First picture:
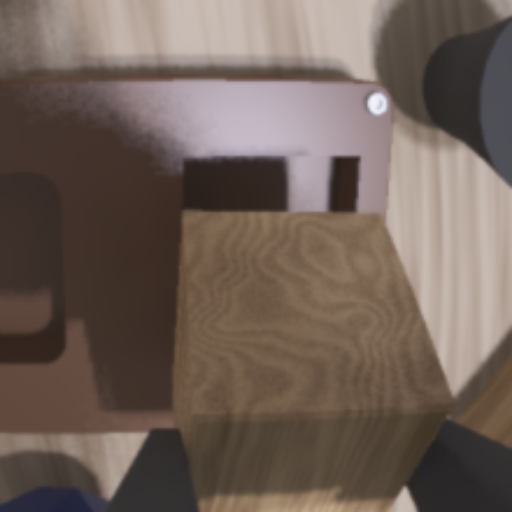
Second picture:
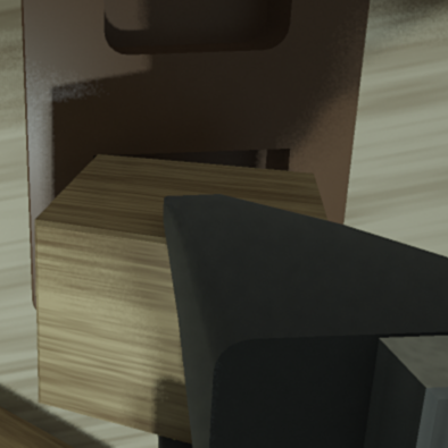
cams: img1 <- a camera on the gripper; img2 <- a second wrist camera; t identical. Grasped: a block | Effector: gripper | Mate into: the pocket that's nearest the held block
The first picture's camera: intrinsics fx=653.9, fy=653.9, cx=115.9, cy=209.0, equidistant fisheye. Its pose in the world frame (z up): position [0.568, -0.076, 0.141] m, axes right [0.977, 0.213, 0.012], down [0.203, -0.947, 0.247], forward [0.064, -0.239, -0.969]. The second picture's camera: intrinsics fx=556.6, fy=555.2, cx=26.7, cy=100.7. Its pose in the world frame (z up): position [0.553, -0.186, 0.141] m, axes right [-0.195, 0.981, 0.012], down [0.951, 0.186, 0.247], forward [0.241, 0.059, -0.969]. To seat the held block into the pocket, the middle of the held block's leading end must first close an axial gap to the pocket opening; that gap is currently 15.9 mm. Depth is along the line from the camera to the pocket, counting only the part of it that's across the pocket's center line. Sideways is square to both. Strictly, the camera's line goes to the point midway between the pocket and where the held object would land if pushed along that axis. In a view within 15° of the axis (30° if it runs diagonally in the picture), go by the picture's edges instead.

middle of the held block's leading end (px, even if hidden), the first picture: (267, 303)
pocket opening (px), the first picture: (269, 268)
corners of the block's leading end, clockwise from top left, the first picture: (186, 211), (375, 213), (328, 372), (176, 374)
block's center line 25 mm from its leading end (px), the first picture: (281, 388)
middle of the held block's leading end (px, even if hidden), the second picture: (196, 236)
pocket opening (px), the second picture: (189, 222)
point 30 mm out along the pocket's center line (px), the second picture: (223, 277)
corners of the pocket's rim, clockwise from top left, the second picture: (93, 155), (290, 148), (278, 285), (94, 292)
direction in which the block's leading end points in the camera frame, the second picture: [0.38, -0.18, 0.91]
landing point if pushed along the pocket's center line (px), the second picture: (180, 210)
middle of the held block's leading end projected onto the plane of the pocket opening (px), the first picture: (253, 279)

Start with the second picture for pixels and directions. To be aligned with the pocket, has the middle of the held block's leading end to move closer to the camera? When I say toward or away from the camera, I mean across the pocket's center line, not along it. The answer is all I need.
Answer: no

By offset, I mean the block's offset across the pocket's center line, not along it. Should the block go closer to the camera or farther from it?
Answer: Farther

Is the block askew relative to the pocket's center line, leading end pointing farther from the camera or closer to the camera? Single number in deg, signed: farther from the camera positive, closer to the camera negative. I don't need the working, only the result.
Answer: 15

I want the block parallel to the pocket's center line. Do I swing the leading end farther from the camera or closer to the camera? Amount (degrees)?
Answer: 15° closer

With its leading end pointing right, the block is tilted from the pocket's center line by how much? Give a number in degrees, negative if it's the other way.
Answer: 17

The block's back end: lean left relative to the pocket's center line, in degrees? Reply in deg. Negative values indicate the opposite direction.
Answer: 17

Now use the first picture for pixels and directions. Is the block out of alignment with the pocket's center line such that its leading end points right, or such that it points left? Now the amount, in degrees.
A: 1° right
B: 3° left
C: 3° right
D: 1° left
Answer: C

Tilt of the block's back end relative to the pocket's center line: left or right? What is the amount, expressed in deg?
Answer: 3° left
